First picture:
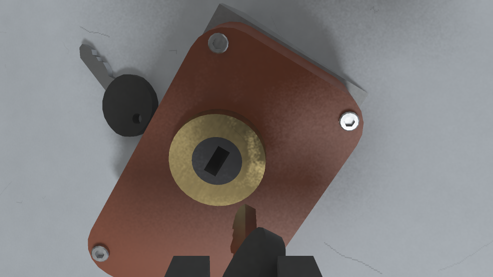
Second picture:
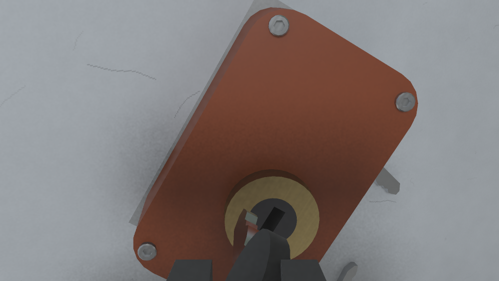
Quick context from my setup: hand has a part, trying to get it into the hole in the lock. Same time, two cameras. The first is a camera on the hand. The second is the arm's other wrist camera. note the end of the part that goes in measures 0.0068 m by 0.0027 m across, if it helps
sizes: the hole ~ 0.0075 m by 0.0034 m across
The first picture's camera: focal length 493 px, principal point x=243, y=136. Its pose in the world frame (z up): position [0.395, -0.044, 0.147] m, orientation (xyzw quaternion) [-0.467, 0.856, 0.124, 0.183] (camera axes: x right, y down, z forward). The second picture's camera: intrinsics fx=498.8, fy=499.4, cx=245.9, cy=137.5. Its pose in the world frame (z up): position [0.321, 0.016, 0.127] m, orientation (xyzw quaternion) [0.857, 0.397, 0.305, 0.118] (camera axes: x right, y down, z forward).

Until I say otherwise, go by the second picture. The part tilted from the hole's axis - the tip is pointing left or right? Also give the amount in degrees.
Right, 3.9 deg
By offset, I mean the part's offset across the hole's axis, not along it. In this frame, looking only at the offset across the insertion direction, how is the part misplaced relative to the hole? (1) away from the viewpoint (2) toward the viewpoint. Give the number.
2
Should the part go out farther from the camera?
Yes
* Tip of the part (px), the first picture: x=243, y=212
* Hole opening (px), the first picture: x=216, y=161
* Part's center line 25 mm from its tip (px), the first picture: x=242, y=271
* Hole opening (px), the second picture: x=272, y=221
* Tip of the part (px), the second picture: x=246, y=214
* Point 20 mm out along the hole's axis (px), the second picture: x=283, y=260
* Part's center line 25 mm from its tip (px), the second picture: x=246, y=273
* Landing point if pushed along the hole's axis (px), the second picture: x=243, y=193
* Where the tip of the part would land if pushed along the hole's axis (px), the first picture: x=246, y=191
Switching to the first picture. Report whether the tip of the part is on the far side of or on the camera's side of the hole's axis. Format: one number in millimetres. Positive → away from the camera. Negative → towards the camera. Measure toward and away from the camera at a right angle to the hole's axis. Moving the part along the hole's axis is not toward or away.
6.0
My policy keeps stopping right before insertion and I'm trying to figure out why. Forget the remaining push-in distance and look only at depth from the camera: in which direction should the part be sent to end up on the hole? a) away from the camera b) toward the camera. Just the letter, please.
b
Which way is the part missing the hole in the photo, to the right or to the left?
It's missing it to the right.
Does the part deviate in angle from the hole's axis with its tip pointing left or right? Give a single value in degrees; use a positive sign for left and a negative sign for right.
3.7
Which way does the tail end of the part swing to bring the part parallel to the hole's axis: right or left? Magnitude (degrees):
Left, 3.7 deg
